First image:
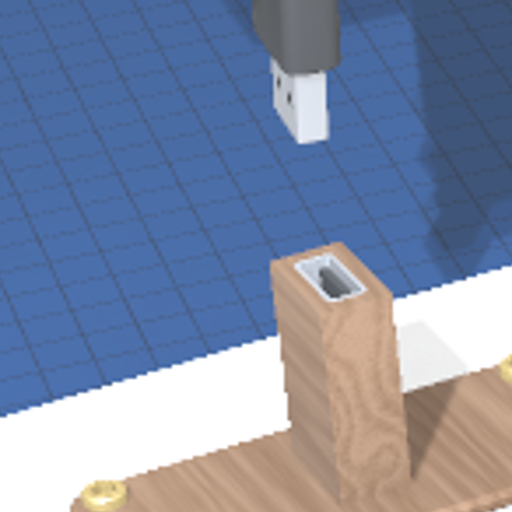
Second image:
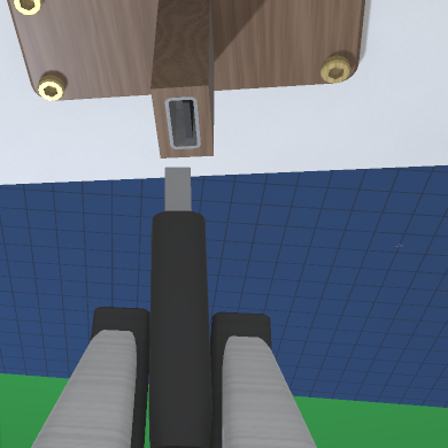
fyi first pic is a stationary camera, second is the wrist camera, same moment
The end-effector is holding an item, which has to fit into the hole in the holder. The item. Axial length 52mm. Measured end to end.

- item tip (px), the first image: (301, 123)
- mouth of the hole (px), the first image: (330, 277)
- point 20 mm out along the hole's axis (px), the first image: (316, 153)
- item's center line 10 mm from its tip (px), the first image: (298, 60)
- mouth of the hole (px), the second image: (183, 123)
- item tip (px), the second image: (177, 188)
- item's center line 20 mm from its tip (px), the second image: (178, 279)
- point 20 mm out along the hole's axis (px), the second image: (180, 194)
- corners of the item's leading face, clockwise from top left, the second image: (164, 165), (190, 165), (188, 209), (164, 209)
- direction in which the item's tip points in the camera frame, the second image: [0.04, -0.80, 0.60]
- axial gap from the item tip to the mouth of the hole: 22.8 mm
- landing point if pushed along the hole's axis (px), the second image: (181, 106)
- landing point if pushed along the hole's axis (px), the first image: (317, 265)
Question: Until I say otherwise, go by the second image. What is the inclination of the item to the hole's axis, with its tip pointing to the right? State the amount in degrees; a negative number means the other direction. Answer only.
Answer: -3
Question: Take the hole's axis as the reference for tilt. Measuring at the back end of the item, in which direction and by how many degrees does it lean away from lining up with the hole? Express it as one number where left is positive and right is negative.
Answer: -3°
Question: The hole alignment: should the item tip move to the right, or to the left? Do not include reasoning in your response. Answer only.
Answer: right
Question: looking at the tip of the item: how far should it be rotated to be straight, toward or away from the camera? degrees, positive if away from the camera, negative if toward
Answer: +3°
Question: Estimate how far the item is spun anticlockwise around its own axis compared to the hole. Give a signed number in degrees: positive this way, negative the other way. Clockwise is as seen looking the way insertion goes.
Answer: -6
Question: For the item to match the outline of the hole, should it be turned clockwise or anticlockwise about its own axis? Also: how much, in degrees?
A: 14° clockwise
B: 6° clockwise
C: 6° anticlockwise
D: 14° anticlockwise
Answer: C
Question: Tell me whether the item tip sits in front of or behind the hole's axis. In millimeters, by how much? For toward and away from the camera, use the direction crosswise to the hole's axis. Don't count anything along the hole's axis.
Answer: 4.6 mm in front
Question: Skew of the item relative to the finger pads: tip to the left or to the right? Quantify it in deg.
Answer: 3° left
